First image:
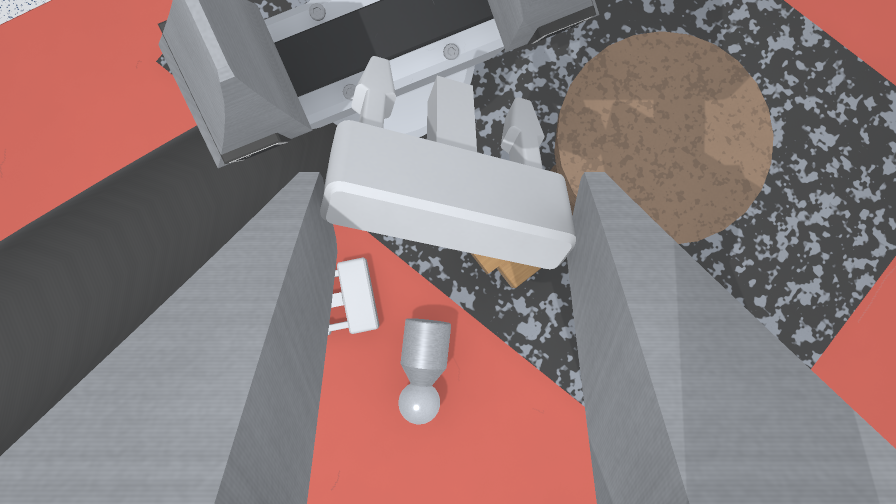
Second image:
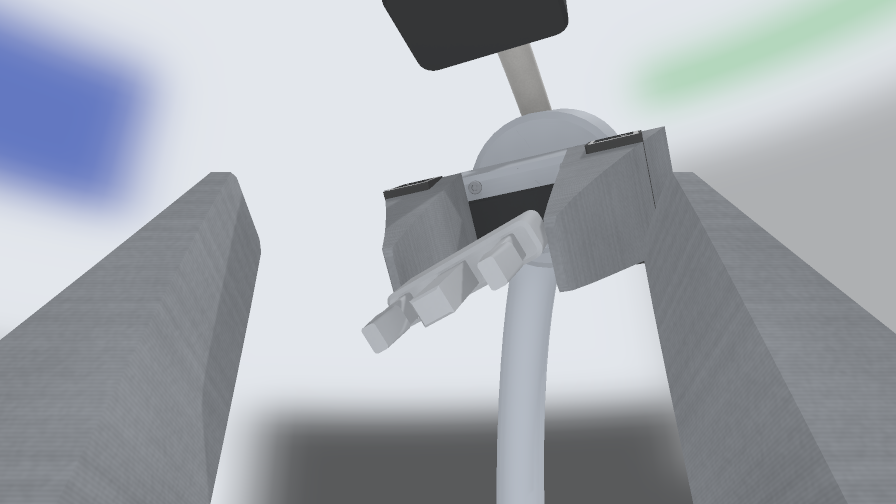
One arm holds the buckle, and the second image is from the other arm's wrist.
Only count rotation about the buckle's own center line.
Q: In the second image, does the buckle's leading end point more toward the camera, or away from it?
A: toward
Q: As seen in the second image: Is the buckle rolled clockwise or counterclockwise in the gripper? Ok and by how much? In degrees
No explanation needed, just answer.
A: counterclockwise, 19°
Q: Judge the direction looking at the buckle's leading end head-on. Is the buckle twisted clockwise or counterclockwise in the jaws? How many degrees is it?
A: counterclockwise, 19°
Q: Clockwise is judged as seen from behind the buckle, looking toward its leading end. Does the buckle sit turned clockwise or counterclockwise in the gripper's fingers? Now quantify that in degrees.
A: clockwise, 19°
